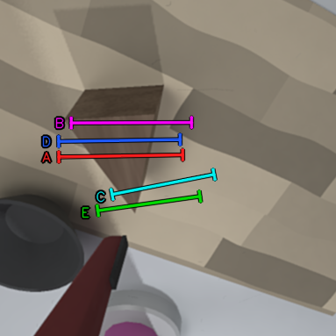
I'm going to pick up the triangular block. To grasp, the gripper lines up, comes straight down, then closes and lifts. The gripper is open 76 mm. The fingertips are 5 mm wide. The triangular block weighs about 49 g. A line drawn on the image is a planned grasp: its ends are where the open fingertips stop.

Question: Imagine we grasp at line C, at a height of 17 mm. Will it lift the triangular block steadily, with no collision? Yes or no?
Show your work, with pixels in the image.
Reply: Open fingertips: (112, 194) and (214, 174)
Way in: clear.
The fingers overlap it by 27 mm from their tips.
Width at the pads: 1 mm
Once gripped, the pads press on it about 20° from head-on.
Weight: about 49 g
Center of mass: (125, 135), 45 mm horizontally from the middle of where it's gripped
The pads can hold that.
Answer: Yes
